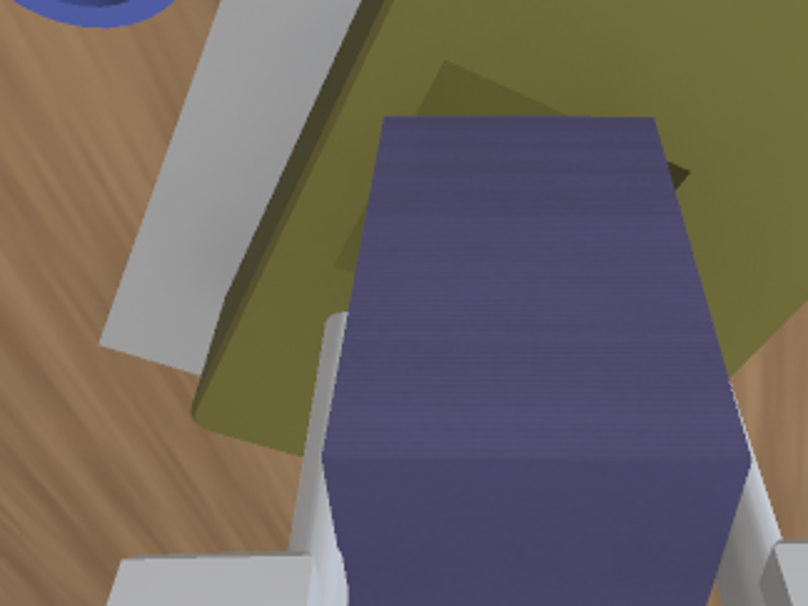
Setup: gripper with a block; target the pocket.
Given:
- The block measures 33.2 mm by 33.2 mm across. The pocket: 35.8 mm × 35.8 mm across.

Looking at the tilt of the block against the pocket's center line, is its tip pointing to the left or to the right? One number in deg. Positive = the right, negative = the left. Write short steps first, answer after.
Tip at (515, 222)
50 mm back along its center line: (528, 565)
If it were straight, that would be at (546, 563)
The difference has a component of 17.8 px to the left
At about 11.17 px/mm, that's 17.8 / 11.17 = 1.6 mm
Its rear end leans asin(1.6 / 50) = 2° that way, so its tip points to the right
=> 2

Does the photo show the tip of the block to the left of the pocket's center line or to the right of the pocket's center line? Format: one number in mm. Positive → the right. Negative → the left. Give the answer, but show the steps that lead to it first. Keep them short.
Tip at (515, 222), pocket at (505, 220)
Gap along the axis ≈ 0.8 mm
Pushed straight in, it lands at (515, 219)
Its miss has a component of 9.3 px to the right
Scale that way ≈ 7.38 px/mm
Offset = 9.3 / 7.38 = 1.3 mm
=> 1.3

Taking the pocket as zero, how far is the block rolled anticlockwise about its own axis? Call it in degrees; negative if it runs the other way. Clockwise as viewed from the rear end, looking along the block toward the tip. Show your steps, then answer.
Across its tip, its midline runs from (392, 222) to (638, 223)
Matched to the pocket, that would run from (403, 175) to (619, 266)
So it's rolled about 27° anticlockwise
=> 27

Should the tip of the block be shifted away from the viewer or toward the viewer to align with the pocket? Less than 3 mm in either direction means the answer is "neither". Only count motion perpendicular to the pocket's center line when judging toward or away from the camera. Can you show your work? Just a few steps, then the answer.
Tip at (515, 222), pocket at (505, 220)
Gap along the axis ≈ 0.8 mm
Pushed straight in, it lands at (515, 219)
Its miss has a component of 0.5 px toward the viewer
Scale that way ≈ 5.85 px/mm
Offset = 0.5 / 5.85 = 0.1 mm
=> neither

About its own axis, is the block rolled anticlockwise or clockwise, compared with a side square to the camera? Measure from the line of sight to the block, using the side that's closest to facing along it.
clockwise

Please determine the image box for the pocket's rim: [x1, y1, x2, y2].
[333, 59, 691, 345]

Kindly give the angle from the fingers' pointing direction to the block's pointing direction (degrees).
2 degrees

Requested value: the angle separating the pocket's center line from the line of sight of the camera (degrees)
38 degrees

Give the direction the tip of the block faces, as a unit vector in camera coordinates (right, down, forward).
[0.00, -0.62, 0.78]

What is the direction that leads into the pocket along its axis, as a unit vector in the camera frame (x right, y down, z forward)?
[-0.03, -0.62, 0.79]

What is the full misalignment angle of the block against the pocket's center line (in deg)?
2 degrees
